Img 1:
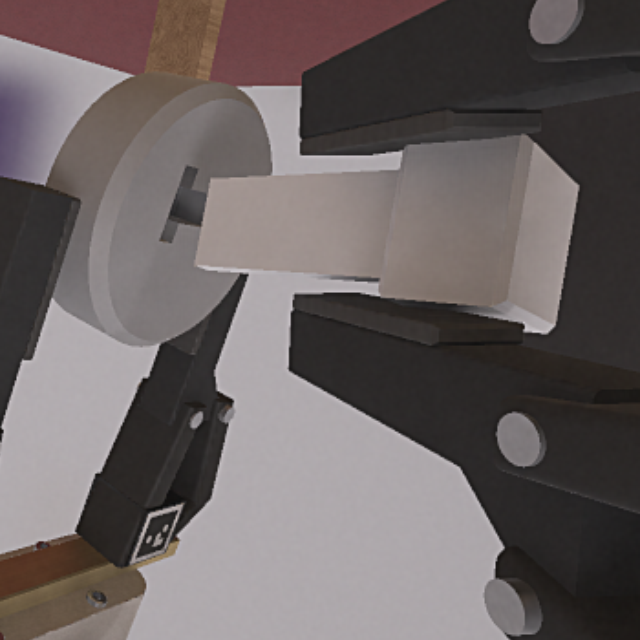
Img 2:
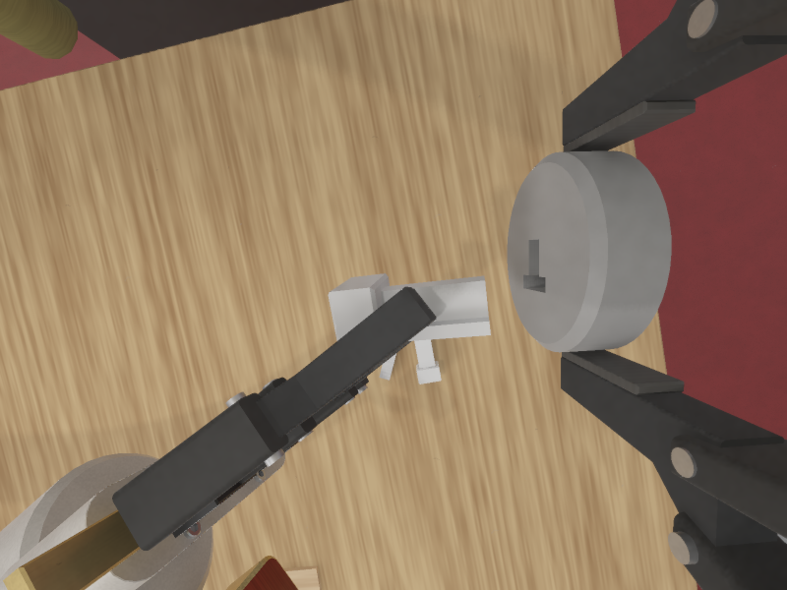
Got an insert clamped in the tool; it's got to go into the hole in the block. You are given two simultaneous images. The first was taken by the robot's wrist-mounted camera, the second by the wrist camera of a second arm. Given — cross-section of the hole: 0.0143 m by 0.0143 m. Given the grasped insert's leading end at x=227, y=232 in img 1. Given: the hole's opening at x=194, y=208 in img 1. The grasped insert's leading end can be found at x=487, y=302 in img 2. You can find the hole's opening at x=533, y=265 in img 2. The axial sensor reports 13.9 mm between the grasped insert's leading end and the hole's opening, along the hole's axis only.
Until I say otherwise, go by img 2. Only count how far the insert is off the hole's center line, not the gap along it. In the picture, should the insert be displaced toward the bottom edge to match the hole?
No

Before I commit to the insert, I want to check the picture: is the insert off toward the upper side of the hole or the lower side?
It's off toward the lower side in the picture.

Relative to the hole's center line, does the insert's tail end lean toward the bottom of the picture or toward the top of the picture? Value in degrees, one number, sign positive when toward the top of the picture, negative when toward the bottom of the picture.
-3.4

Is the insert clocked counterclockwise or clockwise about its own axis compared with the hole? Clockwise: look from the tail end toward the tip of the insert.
clockwise

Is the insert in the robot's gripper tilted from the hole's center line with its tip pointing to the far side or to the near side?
near side

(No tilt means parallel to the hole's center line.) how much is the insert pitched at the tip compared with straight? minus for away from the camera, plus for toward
+16.7°

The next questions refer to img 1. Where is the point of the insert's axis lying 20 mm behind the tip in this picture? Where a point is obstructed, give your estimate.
x=350, y=235

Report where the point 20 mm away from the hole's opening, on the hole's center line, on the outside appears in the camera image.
x=292, y=242

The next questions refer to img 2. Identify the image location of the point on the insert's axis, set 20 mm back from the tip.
x=416, y=309

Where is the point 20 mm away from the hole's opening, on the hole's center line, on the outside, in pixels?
x=463, y=268

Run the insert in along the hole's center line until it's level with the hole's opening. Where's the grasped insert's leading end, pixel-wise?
x=535, y=300

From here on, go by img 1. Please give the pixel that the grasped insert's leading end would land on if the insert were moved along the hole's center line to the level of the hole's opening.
x=161, y=208
